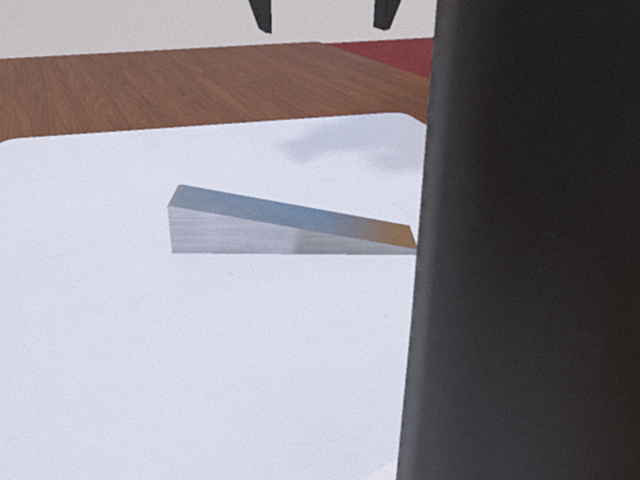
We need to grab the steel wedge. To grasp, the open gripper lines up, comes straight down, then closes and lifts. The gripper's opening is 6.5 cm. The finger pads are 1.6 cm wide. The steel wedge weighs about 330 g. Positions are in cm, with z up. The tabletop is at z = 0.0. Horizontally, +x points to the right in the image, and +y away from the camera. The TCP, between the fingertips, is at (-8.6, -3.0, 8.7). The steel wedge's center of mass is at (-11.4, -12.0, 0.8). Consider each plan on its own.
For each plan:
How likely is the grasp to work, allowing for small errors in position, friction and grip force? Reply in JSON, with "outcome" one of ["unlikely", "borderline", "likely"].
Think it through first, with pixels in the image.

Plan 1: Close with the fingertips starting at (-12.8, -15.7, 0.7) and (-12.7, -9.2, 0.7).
Open fingertips: (225, 264) and (244, 204)
Their height above the table: 0.7 cm
Way in: clear.
The fingers overlap it by 1.3 cm from their tips.
Width at the pads: 2.7 cm
Once gripped, the pads press on it head-on.
Weight: about 330 g
Center of mass: (264, 226), 1.3 cm horizontally from the middle of where it's gripped
The pads can hold that.
Answer: {"outcome": "likely"}

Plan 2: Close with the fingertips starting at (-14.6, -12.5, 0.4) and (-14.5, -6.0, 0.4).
Open fingertips: (198, 237) and (220, 187)
Their height above the table: 0.4 cm
Way in: a finger hits the steel wedge at (178, 199).
Answer: {"outcome": "unlikely"}

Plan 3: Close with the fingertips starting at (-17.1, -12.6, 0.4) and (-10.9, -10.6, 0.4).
Open fingertips: (145, 237) and (277, 221)
Their height above the table: 0.4 cm
Way in: a finger hits the steel wedge at (278, 202).
Answer: {"outcome": "unlikely"}

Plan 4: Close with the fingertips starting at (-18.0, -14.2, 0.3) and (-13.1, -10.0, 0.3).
Open fingertips: (115, 253) and (236, 217)
Their height above the table: 0.3 cm
Way in: clear.
The fingers overlap it by 2.1 cm from their tips.
They meet a corner or a slope.
That's too steep for friction to hold.
Answer: {"outcome": "unlikely"}

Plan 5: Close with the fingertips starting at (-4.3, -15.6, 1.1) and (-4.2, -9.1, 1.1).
Open fingertips: (423, 258) and (405, 199)
Their height above the table: 1.1 cm
Way in: clear.
Between the pads: nothing. They close 0.6 cm short of it.
Answer: {"outcome": "unlikely"}
